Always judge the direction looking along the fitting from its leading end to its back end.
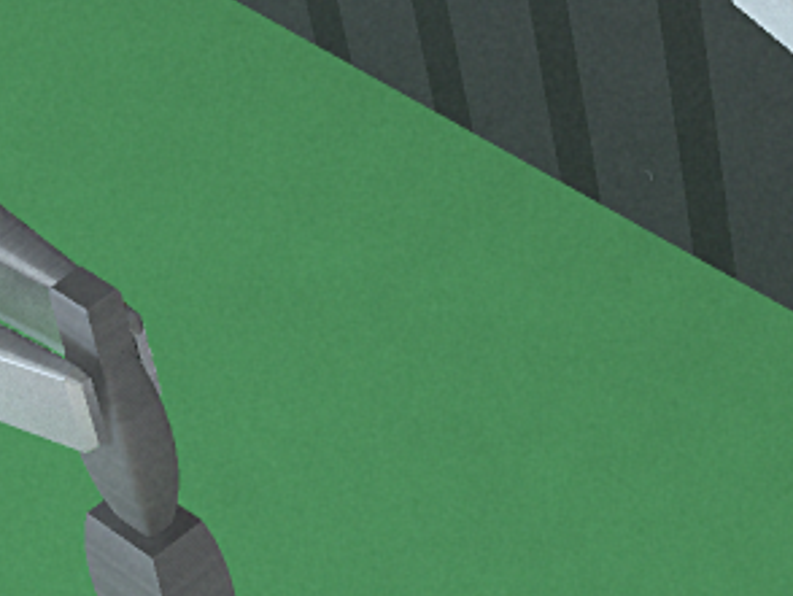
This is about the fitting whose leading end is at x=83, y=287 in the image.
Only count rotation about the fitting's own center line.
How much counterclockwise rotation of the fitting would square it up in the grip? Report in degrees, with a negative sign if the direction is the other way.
4
